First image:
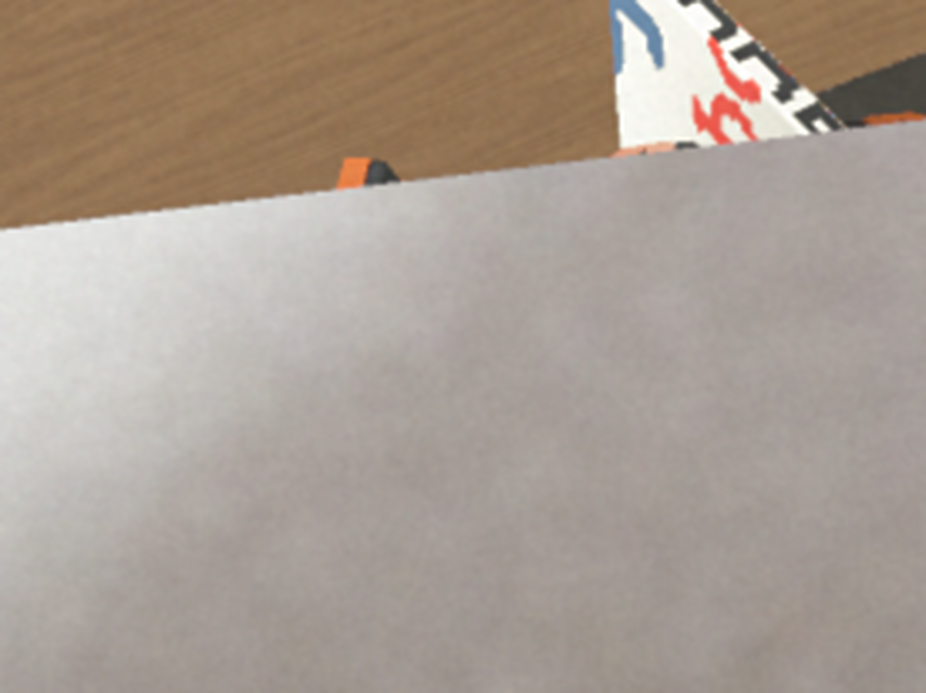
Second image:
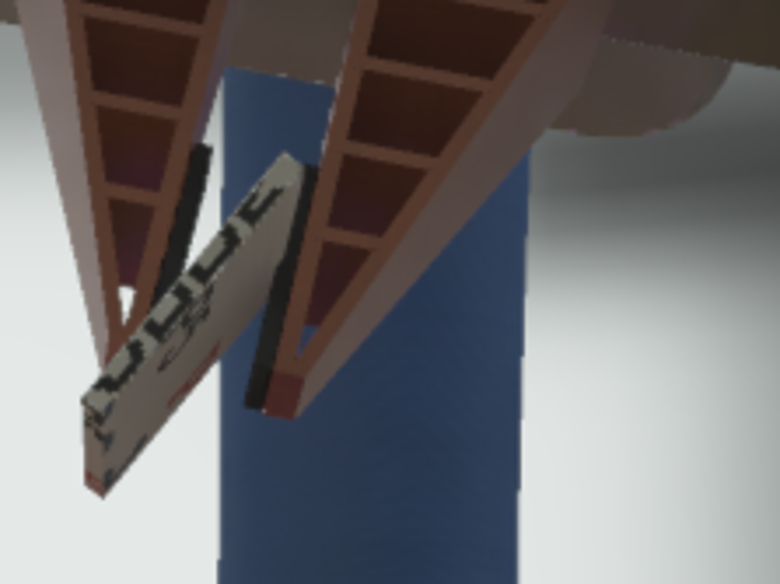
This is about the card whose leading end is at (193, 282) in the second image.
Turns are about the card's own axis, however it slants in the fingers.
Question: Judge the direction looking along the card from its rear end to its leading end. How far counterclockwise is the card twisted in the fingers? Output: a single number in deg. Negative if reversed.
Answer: +26

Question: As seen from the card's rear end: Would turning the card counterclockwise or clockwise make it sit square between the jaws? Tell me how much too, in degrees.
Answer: 26 deg clockwise

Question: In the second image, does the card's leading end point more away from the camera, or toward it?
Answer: toward
